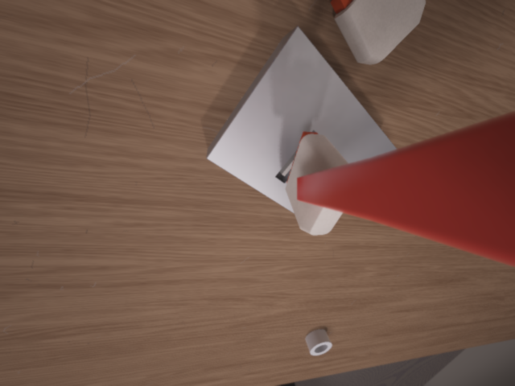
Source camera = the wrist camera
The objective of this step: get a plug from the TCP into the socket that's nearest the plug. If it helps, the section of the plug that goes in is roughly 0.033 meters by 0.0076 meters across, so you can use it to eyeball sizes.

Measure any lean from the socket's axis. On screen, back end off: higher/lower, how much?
Lower, 16°
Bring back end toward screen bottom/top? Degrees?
Toward screen top, 16°
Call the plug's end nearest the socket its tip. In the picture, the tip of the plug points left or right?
right
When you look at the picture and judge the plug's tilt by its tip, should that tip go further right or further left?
The tip should go further left.
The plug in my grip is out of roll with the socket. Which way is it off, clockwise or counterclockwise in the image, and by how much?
Counterclockwise, by 33°.
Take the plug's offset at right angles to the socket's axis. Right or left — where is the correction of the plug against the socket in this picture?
Right
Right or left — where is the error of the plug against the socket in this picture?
Left
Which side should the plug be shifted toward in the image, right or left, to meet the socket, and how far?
Right, 1.3 mm
